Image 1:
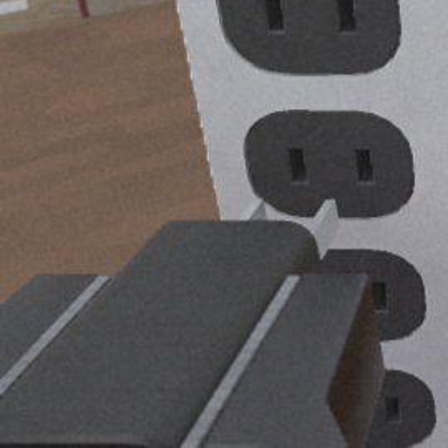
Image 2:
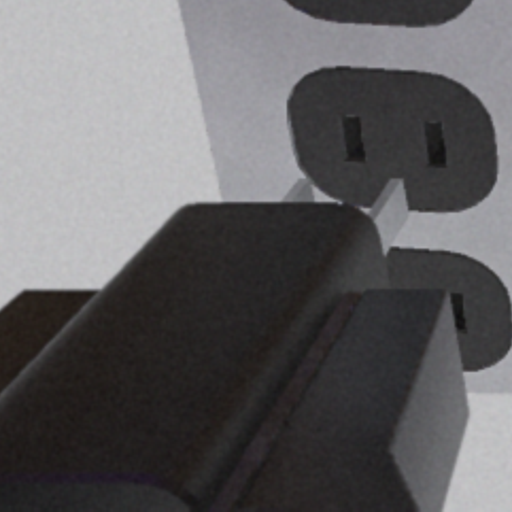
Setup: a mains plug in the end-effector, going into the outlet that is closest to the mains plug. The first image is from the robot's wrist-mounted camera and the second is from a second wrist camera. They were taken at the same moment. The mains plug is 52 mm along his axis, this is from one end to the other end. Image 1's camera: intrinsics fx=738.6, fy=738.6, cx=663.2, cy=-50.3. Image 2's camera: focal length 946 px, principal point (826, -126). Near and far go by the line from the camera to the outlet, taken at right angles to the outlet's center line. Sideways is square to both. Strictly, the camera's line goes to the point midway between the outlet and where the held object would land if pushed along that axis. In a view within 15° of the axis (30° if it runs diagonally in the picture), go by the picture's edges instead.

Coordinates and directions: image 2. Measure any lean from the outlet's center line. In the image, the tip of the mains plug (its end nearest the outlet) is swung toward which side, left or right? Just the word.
left
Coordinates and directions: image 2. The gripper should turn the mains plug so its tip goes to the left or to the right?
So the tip goes to the right.
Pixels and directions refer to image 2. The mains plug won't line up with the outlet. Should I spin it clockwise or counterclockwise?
Spin it 2° clockwise.
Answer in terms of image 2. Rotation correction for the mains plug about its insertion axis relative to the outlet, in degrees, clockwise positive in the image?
+2
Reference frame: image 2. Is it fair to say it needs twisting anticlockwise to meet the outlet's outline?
No
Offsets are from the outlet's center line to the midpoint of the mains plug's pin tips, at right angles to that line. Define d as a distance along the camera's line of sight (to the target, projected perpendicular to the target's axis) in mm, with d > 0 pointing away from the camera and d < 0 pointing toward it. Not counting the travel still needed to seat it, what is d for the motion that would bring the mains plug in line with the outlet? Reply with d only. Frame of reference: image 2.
0.9
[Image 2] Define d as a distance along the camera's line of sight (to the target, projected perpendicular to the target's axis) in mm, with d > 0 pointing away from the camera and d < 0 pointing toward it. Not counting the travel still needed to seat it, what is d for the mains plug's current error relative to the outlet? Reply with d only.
-0.9
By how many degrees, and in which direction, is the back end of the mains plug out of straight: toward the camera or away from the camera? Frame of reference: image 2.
2°, toward the camera
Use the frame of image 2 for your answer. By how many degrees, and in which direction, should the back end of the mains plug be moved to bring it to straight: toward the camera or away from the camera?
2°, away from the camera
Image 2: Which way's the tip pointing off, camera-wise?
Away from the camera.
